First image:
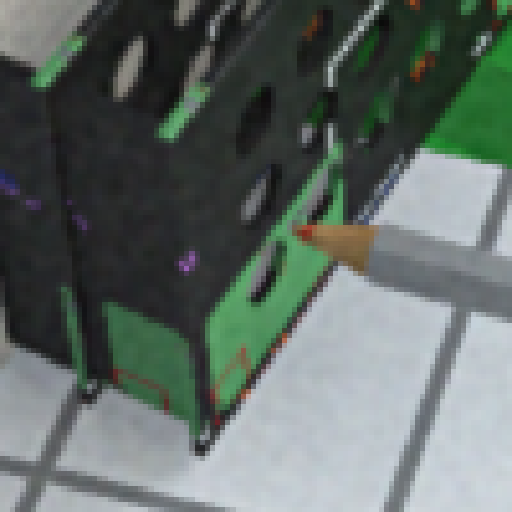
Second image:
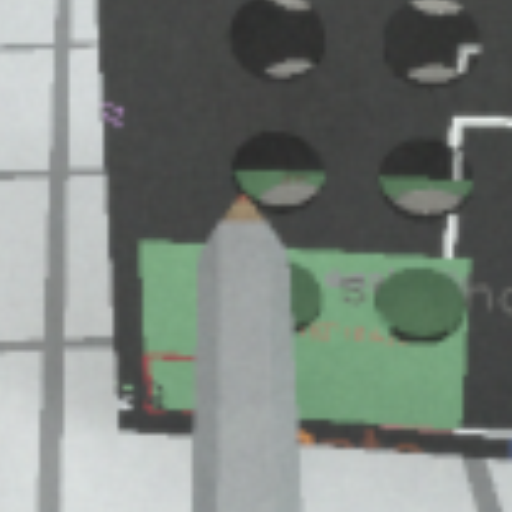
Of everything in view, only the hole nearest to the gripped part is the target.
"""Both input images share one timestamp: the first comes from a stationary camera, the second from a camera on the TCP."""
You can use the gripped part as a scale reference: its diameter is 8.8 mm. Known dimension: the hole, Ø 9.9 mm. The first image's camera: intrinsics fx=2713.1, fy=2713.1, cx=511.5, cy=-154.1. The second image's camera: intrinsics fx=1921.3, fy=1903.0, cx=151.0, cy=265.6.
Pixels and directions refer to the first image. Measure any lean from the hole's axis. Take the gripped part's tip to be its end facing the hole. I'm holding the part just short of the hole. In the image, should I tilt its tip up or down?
Up

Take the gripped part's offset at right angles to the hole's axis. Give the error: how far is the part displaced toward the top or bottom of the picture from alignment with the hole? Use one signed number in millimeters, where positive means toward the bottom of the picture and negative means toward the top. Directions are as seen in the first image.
+2 mm

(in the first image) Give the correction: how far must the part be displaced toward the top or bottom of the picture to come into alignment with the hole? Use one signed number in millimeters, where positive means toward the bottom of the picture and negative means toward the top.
-2 mm

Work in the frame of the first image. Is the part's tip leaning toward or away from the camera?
It's leaning toward the camera.

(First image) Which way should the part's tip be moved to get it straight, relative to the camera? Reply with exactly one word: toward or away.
away

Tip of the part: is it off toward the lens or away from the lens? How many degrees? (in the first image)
Toward the lens, 5°

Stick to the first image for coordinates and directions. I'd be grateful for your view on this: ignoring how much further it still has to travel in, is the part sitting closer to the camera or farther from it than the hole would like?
closer

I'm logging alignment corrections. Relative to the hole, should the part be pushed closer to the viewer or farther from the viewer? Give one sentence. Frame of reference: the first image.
It should be pushed farther from the viewer.

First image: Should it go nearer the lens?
No
